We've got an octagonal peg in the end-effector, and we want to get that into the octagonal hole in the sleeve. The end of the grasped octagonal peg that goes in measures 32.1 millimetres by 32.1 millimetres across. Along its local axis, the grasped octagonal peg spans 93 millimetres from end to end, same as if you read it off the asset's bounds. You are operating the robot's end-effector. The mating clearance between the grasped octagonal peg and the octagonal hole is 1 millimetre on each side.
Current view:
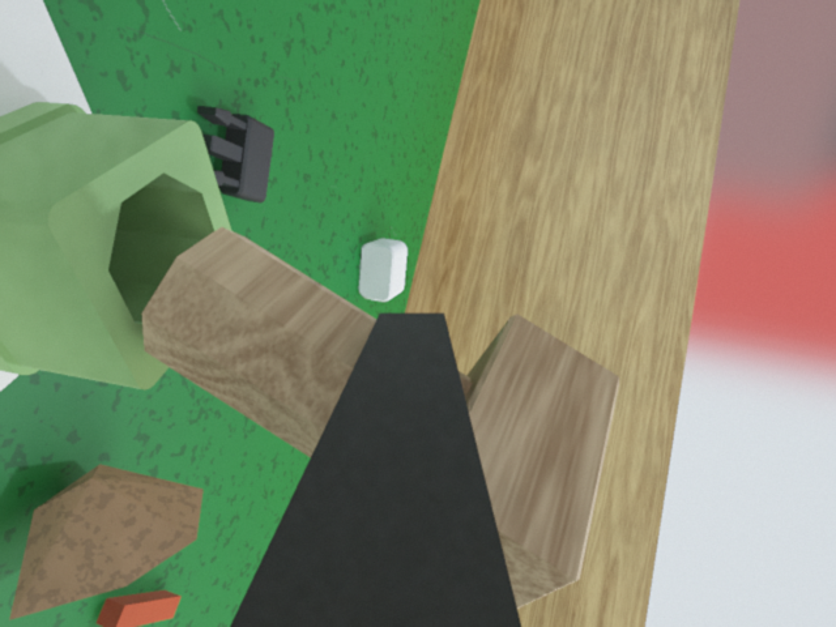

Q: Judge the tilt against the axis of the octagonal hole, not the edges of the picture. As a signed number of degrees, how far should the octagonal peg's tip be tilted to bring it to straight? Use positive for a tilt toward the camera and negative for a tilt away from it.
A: -8°

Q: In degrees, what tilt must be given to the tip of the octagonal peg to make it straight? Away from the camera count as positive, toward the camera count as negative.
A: +8°

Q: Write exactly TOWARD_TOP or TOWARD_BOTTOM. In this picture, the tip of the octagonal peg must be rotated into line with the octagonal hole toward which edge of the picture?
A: TOWARD_BOTTOM

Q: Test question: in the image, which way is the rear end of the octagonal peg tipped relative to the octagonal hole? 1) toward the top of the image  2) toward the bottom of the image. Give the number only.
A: 2

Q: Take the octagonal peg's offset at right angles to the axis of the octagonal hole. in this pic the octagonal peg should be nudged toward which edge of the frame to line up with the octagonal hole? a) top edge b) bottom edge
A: a

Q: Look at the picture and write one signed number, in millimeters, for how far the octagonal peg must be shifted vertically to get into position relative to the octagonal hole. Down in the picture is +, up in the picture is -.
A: -8 mm
